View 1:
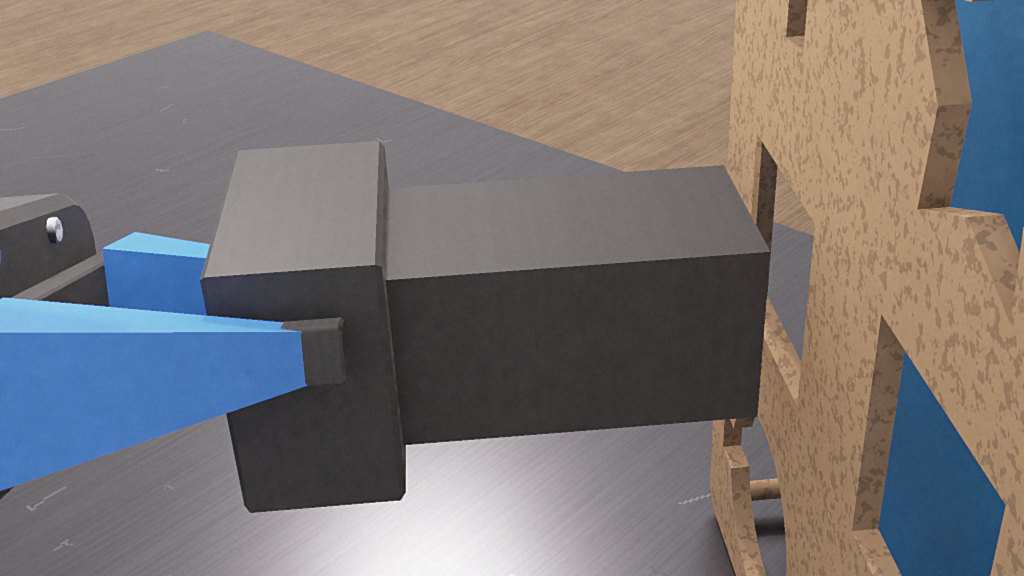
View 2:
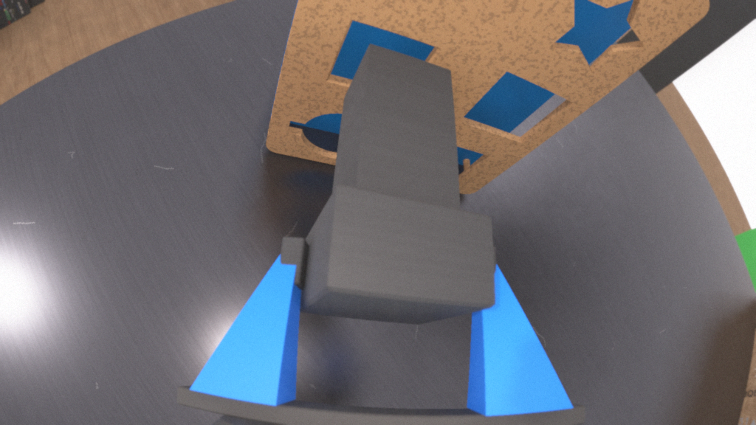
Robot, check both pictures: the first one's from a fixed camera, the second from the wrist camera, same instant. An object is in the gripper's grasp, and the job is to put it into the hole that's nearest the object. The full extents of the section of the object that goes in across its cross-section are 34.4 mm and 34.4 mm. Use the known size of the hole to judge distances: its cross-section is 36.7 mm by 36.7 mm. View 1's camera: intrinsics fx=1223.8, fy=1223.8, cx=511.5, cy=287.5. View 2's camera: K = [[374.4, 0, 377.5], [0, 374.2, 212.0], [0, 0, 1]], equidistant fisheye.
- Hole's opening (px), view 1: (776, 265)
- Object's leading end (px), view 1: (740, 287)
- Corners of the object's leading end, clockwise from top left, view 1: (723, 165), (770, 251), (757, 416), (715, 317)
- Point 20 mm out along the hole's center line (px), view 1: (673, 274)
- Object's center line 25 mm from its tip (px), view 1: (607, 297)
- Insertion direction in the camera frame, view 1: [1.00, -0.08, 0.05]
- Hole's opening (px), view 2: (380, 64)
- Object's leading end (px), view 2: (394, 83)
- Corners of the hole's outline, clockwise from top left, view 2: (352, 21), (438, 49), (402, 100), (328, 80)
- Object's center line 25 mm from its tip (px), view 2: (393, 131)
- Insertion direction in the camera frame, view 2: [0.05, -0.92, 0.39]
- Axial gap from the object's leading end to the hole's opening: 9 mm
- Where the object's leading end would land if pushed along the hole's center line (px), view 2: (395, 69)
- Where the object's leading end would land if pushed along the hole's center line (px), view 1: (786, 283)

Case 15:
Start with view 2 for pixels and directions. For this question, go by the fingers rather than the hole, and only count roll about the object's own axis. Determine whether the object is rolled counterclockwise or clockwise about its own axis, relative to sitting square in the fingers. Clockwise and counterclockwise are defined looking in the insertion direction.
Clockwise

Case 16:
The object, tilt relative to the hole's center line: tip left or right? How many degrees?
0°

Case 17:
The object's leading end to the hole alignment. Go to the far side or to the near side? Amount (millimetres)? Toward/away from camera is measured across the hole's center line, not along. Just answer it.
Near side, 2 mm

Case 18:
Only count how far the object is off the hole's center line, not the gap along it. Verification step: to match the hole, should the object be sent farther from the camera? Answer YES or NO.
NO

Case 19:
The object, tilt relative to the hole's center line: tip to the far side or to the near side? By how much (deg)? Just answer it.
0°

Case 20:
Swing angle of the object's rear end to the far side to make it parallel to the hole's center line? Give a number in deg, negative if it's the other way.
0

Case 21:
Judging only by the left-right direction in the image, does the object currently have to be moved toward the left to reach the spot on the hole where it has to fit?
Yes

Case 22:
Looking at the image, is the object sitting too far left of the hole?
No
